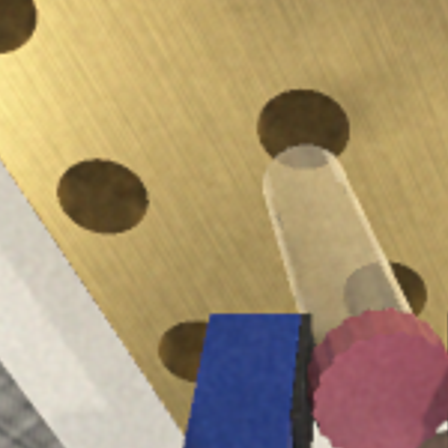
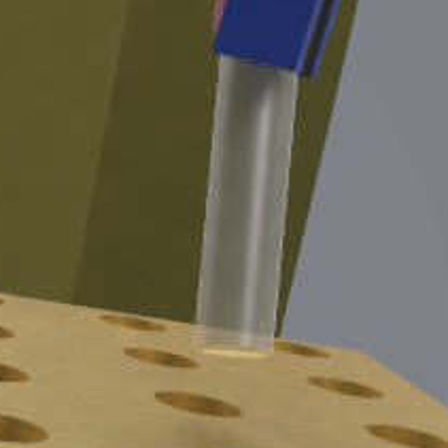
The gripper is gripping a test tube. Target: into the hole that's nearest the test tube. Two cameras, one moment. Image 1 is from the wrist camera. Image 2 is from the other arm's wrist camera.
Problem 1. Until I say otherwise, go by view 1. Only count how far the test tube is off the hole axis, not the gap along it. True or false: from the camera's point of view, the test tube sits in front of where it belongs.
False
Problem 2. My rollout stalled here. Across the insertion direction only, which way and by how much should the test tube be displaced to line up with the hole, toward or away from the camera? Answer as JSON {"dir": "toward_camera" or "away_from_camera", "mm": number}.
{"dir": "toward_camera", "mm": 4}
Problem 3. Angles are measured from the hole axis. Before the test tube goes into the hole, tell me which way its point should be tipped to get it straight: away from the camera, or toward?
Toward
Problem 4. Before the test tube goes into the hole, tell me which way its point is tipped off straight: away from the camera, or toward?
Away
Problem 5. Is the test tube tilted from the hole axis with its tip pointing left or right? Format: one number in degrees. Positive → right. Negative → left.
-11.7
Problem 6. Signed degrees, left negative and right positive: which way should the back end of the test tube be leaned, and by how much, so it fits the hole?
-11.7°
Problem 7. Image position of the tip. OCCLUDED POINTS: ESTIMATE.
x=302, y=180
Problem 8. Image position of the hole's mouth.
x=303, y=129
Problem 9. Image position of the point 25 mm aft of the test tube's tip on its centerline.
x=327, y=244
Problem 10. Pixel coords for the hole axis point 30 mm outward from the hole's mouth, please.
x=288, y=225
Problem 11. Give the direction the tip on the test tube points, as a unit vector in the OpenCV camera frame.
[-0.26, -0.34, 0.91]
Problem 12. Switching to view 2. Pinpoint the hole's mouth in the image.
x=197, y=403
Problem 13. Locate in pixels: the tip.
x=232, y=353
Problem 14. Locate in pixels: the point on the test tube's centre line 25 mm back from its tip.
x=244, y=219
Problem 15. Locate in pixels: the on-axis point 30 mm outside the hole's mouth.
x=232, y=246
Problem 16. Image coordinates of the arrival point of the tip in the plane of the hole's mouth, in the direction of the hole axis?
x=220, y=408
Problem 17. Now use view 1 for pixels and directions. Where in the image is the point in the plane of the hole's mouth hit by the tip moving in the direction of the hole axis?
x=307, y=149
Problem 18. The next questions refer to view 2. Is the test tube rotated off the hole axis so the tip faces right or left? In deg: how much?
7.2° right
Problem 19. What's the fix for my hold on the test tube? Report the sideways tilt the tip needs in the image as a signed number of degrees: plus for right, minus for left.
-7.2°
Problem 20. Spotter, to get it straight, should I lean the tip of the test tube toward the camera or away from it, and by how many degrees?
Away from the camera, 14.4°
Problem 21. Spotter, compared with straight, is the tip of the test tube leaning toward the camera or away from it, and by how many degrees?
Toward the camera, 14.4°
